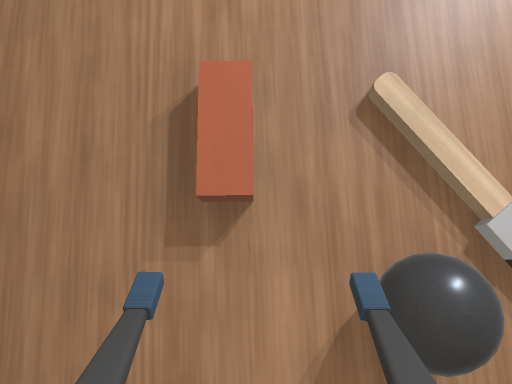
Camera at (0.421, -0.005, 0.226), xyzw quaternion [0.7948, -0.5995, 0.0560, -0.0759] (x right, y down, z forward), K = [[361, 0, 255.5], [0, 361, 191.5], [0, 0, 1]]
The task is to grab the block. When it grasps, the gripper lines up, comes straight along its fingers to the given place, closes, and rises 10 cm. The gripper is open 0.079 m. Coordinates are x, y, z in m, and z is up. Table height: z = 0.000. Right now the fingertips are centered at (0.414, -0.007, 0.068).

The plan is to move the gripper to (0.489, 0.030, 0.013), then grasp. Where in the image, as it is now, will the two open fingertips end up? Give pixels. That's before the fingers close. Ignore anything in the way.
(169, 137) and (297, 138)

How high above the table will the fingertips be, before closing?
0.013 m

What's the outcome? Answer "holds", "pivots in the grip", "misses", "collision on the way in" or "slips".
holds
